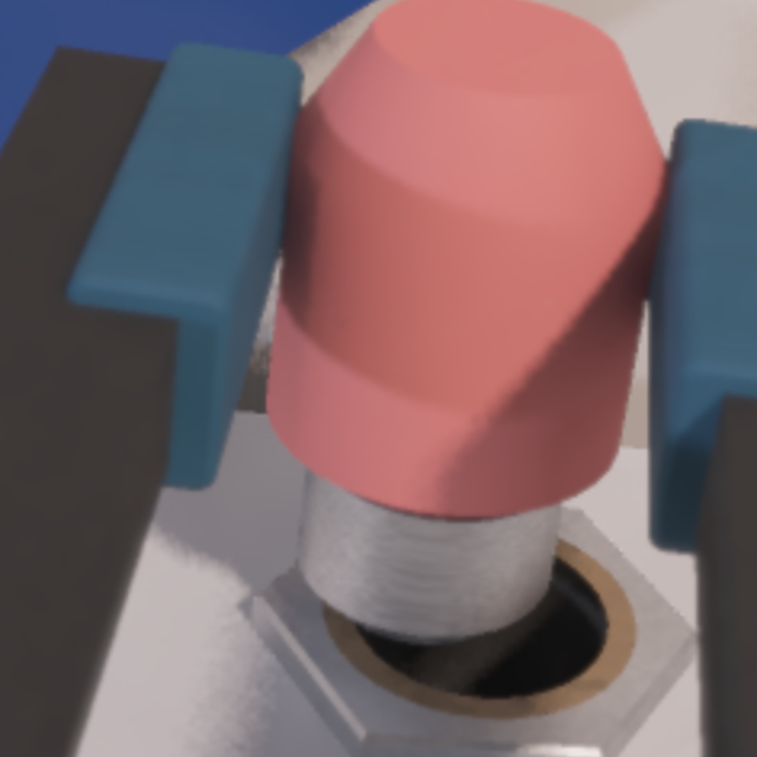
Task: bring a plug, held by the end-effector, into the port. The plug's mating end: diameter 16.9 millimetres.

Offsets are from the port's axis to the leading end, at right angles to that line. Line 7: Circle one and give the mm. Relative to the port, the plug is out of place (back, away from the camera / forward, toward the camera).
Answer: Back, away from the camera, 1 mm
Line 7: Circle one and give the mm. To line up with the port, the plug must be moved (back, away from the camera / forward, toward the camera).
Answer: Forward, toward the camera, 1 mm
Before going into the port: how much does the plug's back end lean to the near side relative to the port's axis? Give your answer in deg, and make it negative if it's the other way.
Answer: -3
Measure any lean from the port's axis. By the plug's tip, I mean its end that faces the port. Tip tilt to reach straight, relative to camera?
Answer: 3° away from the camera.
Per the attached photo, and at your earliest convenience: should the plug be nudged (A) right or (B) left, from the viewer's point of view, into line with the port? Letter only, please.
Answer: A
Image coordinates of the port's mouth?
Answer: (480, 612)
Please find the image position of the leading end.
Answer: (420, 589)
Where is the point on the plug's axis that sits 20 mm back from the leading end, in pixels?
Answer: (457, 334)
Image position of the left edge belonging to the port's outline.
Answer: (351, 593)
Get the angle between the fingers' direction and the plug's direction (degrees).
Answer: 90
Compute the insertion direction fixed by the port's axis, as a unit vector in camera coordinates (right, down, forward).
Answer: [-0.18, 0.83, 0.53]
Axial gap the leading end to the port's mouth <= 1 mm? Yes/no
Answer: Yes
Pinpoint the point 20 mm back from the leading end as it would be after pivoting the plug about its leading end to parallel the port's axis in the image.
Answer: (456, 342)
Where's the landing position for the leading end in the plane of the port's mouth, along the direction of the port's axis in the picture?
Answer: (419, 594)
